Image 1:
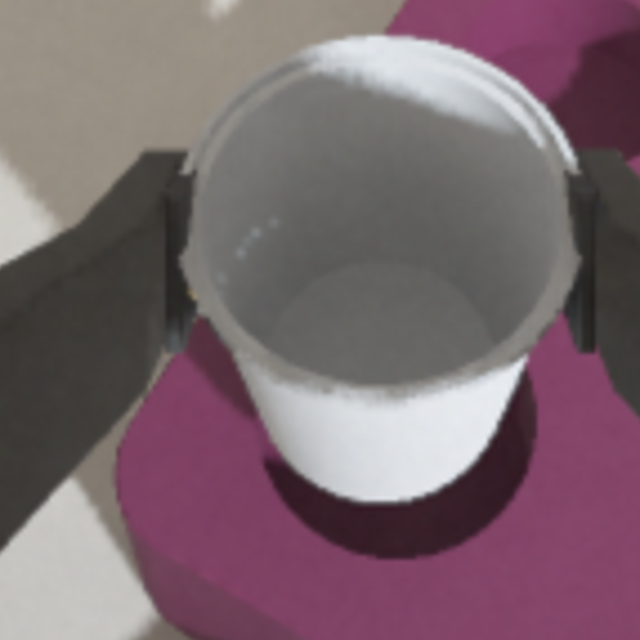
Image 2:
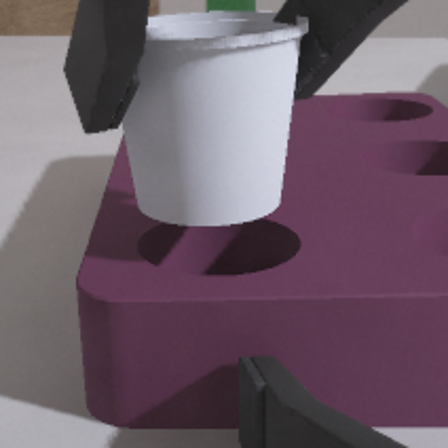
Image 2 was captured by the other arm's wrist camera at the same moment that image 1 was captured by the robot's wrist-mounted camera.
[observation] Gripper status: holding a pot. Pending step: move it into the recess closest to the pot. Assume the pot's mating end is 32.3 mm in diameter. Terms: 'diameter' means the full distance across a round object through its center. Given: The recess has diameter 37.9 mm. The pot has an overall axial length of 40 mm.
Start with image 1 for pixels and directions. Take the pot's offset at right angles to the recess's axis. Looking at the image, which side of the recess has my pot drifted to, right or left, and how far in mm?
Left, 2.1 mm
